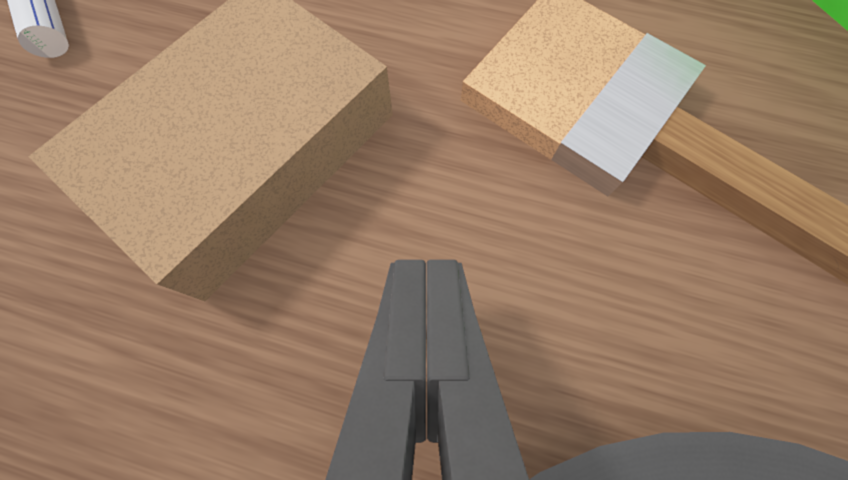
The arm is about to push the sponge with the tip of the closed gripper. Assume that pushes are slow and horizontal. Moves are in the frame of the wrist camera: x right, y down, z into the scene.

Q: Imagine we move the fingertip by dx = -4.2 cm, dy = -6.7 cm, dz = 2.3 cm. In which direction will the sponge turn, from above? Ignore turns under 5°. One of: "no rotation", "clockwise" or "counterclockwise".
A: counterclockwise
